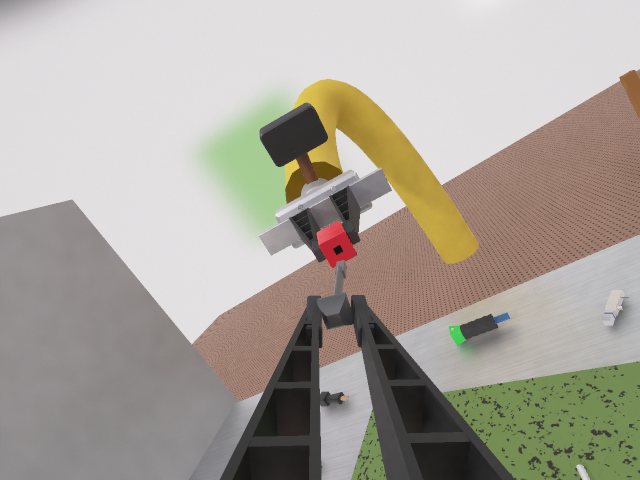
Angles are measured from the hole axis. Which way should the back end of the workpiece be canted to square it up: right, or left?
It should be canted right.
